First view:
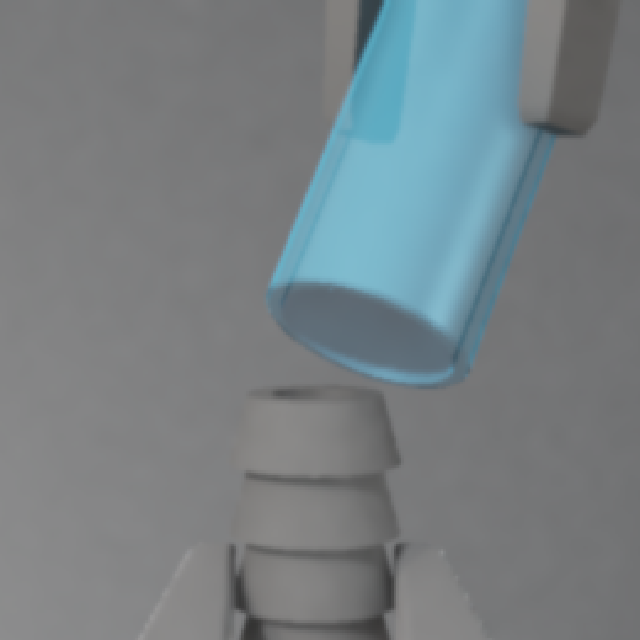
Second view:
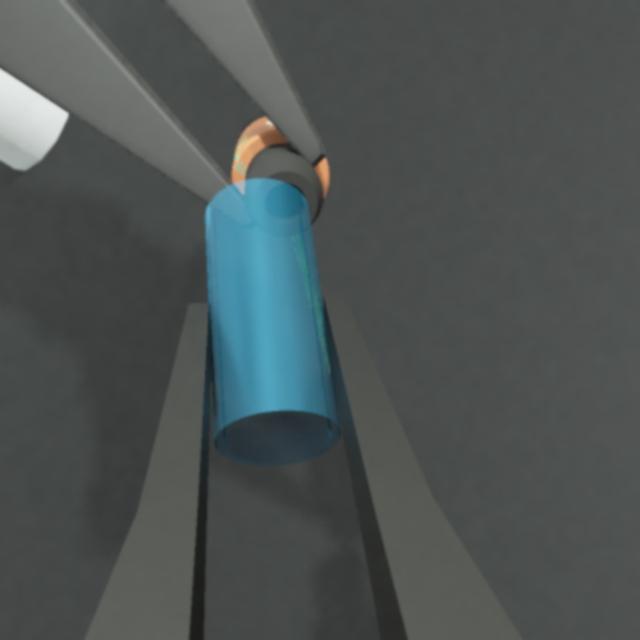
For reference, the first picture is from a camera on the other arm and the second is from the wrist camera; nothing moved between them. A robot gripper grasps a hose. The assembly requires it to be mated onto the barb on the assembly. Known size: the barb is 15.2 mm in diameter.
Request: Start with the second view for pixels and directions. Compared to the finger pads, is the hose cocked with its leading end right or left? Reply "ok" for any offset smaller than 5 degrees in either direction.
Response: ok
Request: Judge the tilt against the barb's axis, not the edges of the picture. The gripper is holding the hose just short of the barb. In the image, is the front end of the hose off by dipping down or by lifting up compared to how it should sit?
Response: up
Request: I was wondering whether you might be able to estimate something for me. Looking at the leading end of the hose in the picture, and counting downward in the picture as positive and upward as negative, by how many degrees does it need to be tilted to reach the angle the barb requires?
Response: +34°
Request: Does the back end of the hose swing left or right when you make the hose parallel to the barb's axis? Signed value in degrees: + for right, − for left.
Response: -4
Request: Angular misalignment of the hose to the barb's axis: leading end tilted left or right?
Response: Left
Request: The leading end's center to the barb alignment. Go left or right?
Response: Right
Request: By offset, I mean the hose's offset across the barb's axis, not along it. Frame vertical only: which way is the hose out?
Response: Toward the bottom
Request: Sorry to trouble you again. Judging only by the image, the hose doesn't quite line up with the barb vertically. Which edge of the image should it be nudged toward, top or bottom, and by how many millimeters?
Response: Top, 0.9 mm
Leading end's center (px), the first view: (366, 337)
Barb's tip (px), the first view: (315, 393)
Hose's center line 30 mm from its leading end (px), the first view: (481, 41)
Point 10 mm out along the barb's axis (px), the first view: (315, 276)
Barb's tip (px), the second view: (285, 204)
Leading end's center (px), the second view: (256, 215)
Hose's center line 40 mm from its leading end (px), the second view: (275, 415)
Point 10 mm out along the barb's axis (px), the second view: (287, 216)
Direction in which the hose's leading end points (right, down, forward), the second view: [-0.05, -0.84, 0.54]
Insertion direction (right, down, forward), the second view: [0.03, -0.39, 0.92]
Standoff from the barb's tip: 5.1 mm
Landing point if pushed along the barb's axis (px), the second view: (256, 208)
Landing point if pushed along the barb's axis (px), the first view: (365, 398)
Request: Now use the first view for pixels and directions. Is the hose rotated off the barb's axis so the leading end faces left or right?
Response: Left
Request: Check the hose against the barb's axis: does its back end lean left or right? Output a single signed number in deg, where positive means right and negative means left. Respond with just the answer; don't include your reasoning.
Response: 20
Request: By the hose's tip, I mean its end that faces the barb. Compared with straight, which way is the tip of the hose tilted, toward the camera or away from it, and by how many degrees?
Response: Toward the camera, 29°
